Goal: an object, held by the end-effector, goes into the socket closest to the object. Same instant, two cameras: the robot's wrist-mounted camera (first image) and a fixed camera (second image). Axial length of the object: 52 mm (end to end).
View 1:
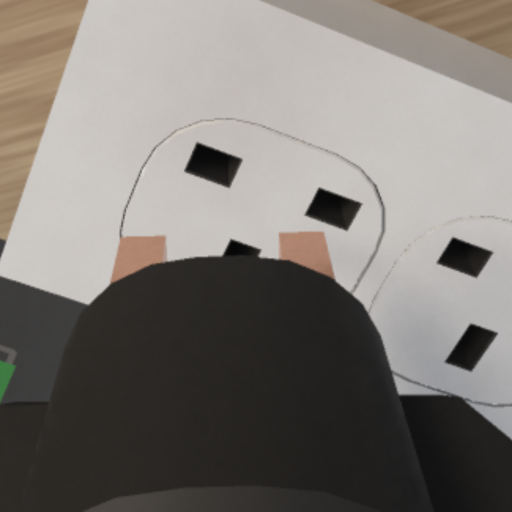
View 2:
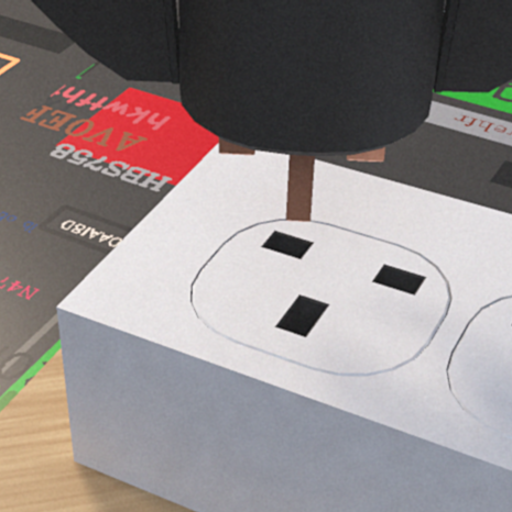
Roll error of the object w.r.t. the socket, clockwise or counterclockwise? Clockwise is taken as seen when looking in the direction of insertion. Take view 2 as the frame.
counterclockwise
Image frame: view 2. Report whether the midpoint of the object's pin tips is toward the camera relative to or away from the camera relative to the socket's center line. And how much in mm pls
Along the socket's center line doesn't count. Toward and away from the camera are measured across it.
away, 1.8 mm
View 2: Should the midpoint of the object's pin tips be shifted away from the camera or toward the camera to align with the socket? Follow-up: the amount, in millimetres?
toward, 1.8 mm
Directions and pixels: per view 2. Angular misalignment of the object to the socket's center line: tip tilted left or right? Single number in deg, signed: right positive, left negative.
-1
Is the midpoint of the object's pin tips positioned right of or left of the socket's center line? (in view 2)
left
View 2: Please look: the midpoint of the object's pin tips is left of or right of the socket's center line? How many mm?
left, 4.5 mm
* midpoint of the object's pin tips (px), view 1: (224, 300)
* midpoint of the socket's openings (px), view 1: (252, 232)
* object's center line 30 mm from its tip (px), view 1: (225, 464)
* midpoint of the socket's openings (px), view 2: (320, 291)
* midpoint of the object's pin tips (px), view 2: (299, 183)
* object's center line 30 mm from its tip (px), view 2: (309, 19)
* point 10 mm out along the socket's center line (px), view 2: (323, 245)
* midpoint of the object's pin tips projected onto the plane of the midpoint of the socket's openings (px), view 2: (295, 283)
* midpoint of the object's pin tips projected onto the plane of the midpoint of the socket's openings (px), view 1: (225, 223)
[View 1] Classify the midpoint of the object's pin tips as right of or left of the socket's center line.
left
